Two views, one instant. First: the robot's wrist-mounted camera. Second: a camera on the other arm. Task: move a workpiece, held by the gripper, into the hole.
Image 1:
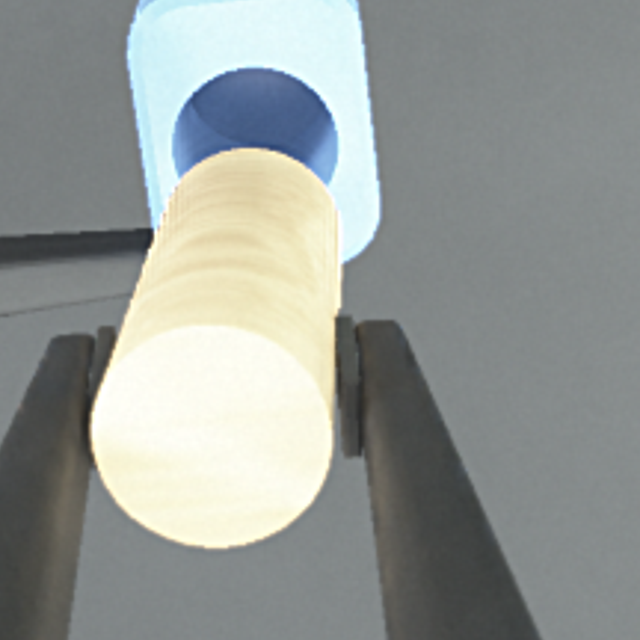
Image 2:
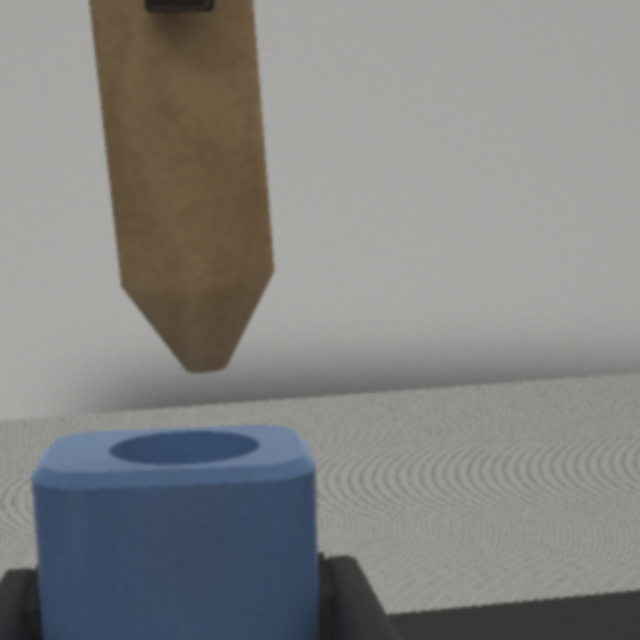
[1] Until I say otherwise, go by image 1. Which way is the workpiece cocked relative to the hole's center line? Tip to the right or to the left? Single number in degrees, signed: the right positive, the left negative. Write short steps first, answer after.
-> Tip at [257, 203]
50 mm back along its center line: [227, 355]
If it were straight, that would be at [250, 377]
The difference has a component of 23.9 px to the left
At about 10.18 px/mm, that's 23.9 / 10.18 = 2.3 mm
Its back end leans asin(2.3 / 50) = 3° that way, so its tip points to the right
Answer: +3

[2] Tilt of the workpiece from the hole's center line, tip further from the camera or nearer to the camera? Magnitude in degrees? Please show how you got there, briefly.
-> If it were straight, the workpiece would be seen about 20° from end-on
It's seen about 18° from end-on
Its back end leans 20 - 18 = 2° nearer to the camera, so its tip points further from the camera
Answer: 2° further

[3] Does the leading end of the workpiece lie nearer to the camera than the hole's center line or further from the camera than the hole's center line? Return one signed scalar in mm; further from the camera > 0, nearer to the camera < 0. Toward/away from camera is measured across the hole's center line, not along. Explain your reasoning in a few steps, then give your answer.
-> Image 1: tip at [257, 203], hole at [255, 147]
Image 2: tip at [206, 368], hole at [184, 446]
Let g be the gap along the axis, d the offset away from image 1's camera, and s the offset to the right in image 1
s ≈ 0.6 mm
In image 1 it looks 6.9 mm out along the axis: 0.32 g + 0.95 d = 6.9
In image 2 it looks 10.8 mm out along the axis: 0.98 g - 0.04 d + 0.22 s = 10.8
Solving: g = 11.0 mm, d = 3.5 mm
Answer: +3.5

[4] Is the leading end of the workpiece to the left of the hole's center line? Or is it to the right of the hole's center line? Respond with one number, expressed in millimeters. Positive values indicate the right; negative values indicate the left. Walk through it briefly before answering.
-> Tip at [257, 203], hole at [255, 147]
Gap along the axis ≈ 11.1 mm
Pushed straight in, it lands at [258, 173]
Its miss has a component of 4.4 px to the right
Scale that way ≈ 7.79 px/mm
Offset = 4.4 / 7.79 = 0.6 mm
Answer: +0.6
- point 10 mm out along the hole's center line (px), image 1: [254, 173]
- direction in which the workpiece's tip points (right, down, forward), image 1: [0.06, -0.28, 0.96]
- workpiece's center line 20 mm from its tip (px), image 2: [192, 224]
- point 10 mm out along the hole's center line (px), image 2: [181, 377]
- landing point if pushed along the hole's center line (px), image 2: [209, 445]
